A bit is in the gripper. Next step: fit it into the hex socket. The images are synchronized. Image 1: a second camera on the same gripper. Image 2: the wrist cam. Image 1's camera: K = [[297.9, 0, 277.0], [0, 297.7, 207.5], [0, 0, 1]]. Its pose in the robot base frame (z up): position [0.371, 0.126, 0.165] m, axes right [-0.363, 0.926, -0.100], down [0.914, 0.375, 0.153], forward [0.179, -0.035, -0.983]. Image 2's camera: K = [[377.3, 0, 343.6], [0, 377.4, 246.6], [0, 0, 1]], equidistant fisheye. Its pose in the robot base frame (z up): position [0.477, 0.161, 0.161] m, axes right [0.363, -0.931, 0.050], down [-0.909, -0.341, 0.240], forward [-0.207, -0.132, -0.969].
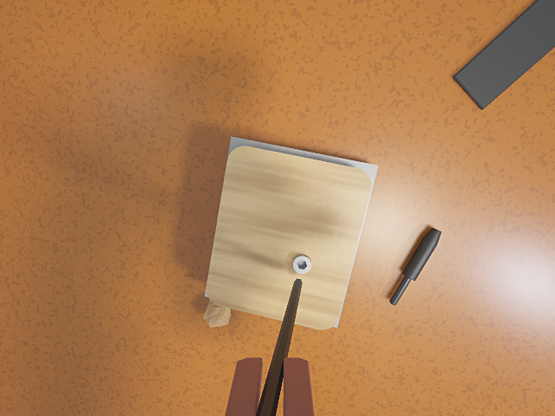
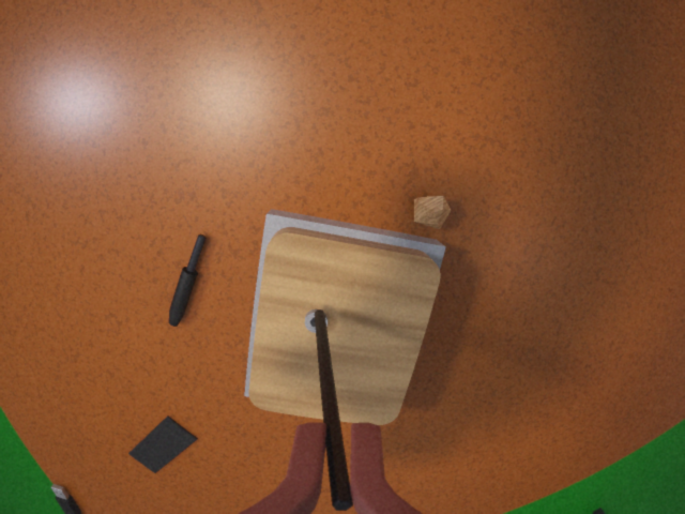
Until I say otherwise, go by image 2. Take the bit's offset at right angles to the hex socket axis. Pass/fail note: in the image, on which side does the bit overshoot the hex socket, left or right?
Right

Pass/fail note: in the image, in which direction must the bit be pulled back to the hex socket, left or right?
Left

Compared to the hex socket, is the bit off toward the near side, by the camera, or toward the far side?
Toward the near side, 6 mm.

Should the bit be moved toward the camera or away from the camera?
away from the camera

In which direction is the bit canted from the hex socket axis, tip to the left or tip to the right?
Left

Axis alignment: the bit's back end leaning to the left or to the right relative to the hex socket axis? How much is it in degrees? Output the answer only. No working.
Right, 3 degrees

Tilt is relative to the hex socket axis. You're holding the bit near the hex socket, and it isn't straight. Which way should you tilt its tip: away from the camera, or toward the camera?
away

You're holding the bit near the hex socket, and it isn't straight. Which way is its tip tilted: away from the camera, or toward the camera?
toward
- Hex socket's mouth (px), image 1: (302, 265)
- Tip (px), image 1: (298, 282)
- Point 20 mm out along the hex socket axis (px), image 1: (301, 281)
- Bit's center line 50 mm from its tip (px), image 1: (283, 342)
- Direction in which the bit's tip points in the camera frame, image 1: [0.16, -0.11, 0.98]
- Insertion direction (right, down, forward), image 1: [0.10, -0.15, 0.98]
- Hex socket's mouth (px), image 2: (316, 322)
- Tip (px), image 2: (319, 313)
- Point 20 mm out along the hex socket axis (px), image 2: (314, 348)
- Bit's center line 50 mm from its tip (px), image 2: (329, 401)
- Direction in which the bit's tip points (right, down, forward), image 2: [-0.11, -0.28, 0.95]
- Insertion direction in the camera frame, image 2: [-0.05, -0.24, 0.97]
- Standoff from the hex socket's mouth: 6 mm
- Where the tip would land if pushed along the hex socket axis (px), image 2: (319, 307)
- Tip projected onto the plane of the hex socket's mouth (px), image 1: (298, 277)

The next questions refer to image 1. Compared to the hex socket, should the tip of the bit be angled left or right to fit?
Left.
